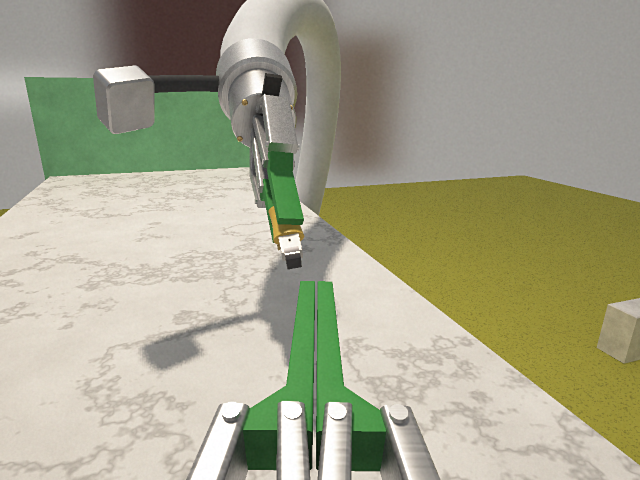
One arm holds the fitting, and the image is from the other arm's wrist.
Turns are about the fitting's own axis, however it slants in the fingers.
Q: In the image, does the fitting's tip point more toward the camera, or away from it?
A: Toward

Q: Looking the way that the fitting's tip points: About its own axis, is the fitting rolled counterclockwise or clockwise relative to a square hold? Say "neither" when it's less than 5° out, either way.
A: Clockwise

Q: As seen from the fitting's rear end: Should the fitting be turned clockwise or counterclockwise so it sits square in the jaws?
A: Counterclockwise

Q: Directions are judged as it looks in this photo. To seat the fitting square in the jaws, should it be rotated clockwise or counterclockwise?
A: Clockwise
